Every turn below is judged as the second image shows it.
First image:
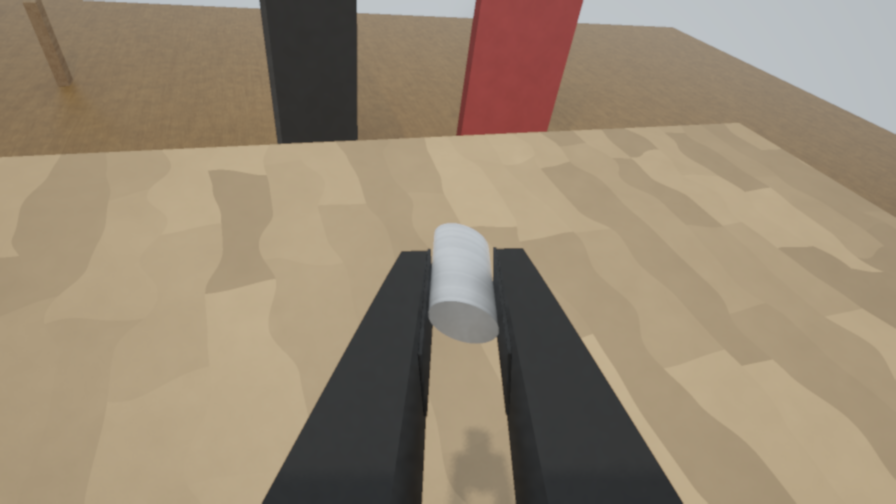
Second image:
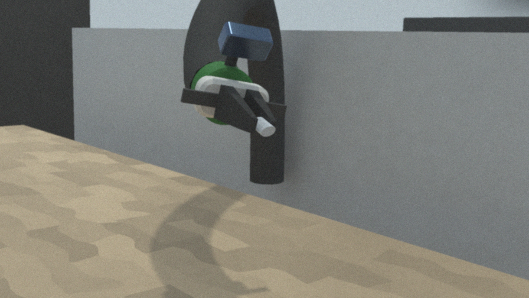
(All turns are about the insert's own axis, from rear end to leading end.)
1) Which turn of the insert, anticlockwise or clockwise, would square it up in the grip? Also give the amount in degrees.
30° clockwise
